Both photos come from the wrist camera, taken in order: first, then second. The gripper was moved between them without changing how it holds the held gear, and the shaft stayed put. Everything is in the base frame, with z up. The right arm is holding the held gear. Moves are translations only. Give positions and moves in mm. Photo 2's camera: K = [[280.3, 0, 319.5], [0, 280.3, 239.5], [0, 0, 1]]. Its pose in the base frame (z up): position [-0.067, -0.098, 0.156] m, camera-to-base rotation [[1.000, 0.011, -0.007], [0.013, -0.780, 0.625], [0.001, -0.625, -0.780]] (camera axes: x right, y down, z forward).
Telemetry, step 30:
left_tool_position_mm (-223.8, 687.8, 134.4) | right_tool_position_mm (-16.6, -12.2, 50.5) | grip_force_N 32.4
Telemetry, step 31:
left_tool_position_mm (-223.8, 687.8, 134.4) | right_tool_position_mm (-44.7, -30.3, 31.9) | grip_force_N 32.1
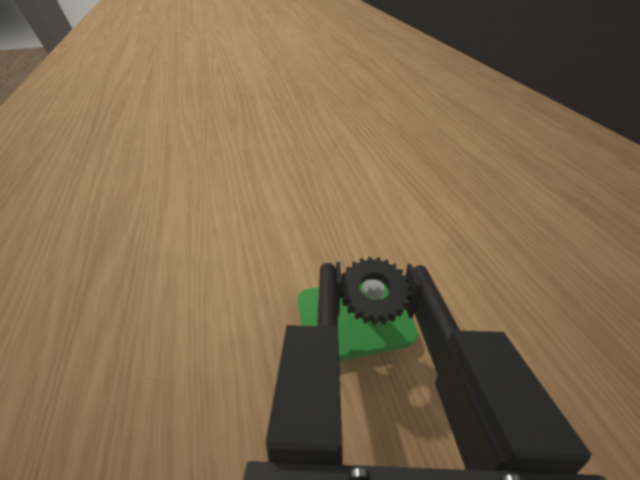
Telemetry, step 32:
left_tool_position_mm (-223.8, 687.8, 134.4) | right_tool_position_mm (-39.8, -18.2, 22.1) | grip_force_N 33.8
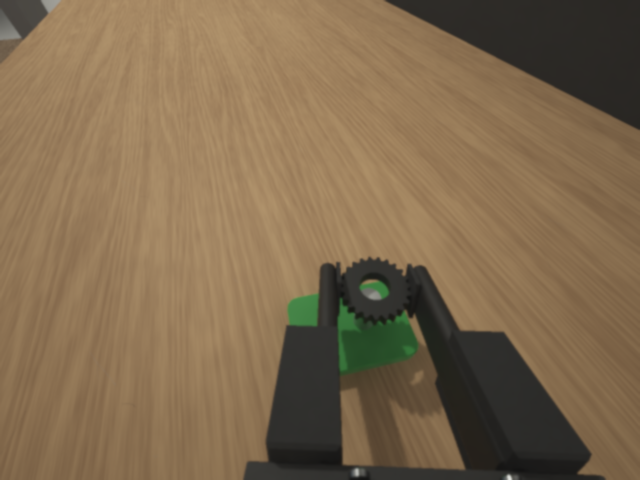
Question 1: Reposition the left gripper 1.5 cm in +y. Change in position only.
(0.0, 15.0, 0.0)
